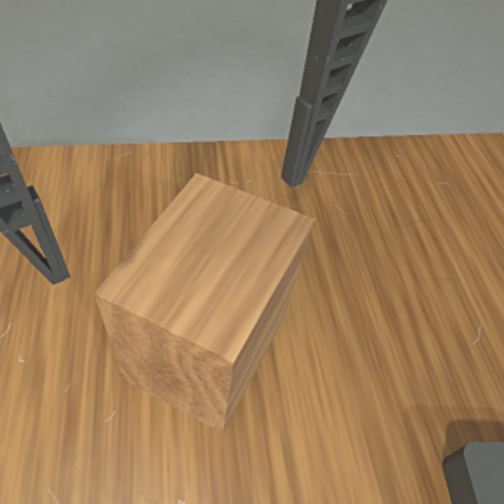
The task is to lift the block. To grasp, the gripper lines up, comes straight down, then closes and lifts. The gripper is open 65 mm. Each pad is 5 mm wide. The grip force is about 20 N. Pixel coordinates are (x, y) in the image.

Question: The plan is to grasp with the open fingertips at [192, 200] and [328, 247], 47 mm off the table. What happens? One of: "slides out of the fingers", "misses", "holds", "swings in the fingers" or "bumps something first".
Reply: misses
